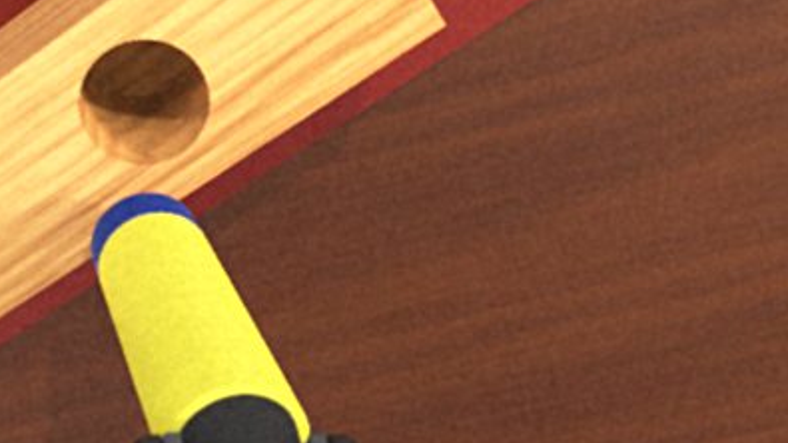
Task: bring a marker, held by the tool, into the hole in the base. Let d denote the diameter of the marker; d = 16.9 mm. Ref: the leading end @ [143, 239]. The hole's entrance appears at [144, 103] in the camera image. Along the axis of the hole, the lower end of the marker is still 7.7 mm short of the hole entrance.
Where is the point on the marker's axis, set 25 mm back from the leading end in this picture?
[178, 317]

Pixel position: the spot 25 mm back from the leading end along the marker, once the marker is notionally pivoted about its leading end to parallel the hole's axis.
[149, 319]

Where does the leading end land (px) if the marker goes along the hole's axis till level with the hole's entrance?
[142, 219]

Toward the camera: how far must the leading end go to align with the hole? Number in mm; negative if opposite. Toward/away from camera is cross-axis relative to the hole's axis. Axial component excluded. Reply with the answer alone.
+19.5

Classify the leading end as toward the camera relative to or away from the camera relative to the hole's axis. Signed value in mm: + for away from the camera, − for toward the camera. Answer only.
+19.5

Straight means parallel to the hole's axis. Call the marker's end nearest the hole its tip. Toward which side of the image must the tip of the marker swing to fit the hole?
Right

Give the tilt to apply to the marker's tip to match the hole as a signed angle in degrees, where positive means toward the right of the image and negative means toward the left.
+9.0°
